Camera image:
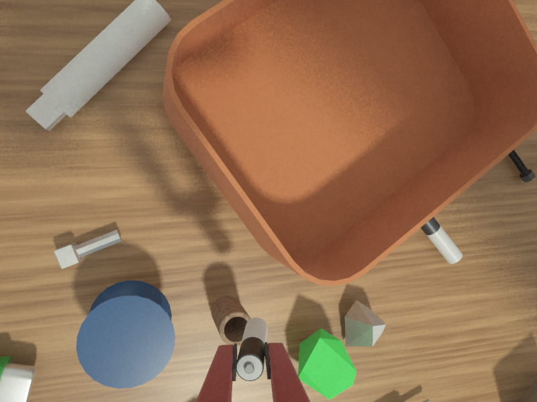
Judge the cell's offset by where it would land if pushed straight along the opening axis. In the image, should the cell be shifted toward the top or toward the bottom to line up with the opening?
Toward the bottom
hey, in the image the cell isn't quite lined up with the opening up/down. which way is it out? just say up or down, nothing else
up
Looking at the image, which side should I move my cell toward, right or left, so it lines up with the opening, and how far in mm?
Left, 6.0 mm
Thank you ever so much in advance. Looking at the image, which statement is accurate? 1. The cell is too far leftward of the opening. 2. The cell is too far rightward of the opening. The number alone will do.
2
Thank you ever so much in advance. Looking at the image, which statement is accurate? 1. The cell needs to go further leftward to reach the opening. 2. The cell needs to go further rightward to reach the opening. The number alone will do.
1
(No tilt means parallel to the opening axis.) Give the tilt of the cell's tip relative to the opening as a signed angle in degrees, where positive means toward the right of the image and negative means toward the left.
+16°
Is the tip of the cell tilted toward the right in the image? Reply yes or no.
yes
